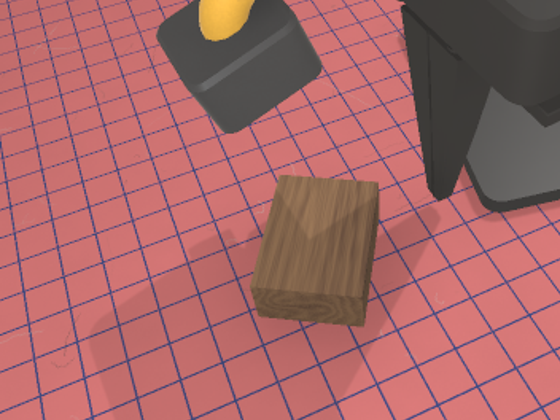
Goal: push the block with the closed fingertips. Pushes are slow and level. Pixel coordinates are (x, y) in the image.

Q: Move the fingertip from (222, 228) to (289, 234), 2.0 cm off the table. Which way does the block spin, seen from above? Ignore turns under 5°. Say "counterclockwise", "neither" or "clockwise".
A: neither
